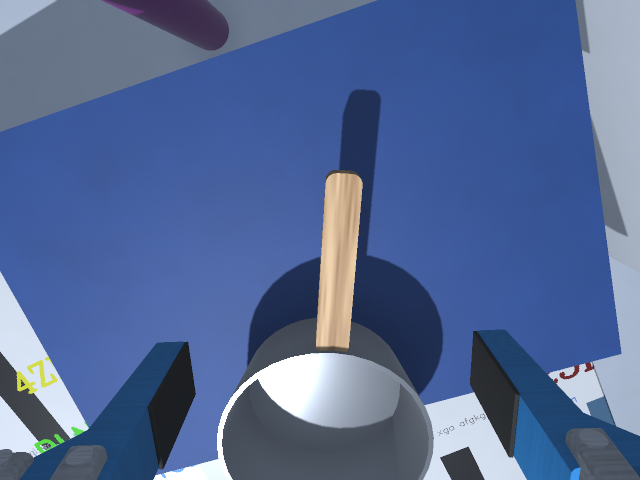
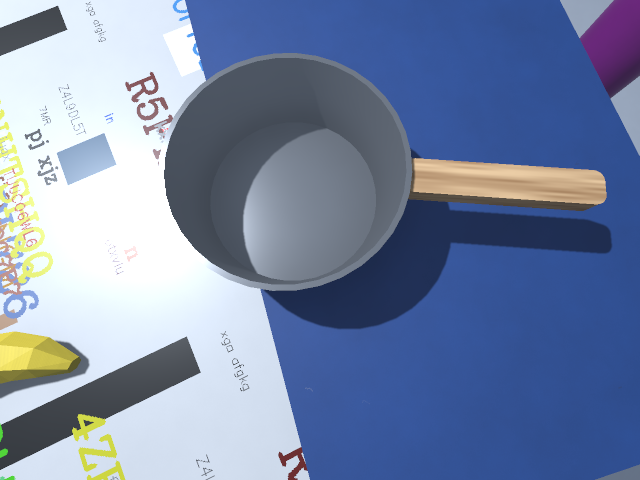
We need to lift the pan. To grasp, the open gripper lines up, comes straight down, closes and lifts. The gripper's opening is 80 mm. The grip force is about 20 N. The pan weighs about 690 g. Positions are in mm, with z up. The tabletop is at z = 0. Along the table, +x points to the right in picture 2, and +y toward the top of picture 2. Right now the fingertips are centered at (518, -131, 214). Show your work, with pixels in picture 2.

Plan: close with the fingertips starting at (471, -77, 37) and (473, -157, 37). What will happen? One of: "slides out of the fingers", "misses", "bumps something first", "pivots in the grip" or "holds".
Open fingertips: (452, 114) and (463, 222)
Their height above the table: 37 mm
Way in: clear.
The fingers overlap it by 28 mm from their tips.
Width at the pads: 22 mm
Once gripped, the pads press on it head-on.
Weight: about 690 g
Center of mass: (299, 188), 111 mm horizontally from the middle of where it's gripped
That's more twist than the pads can resist.
Answer: pivots in the grip
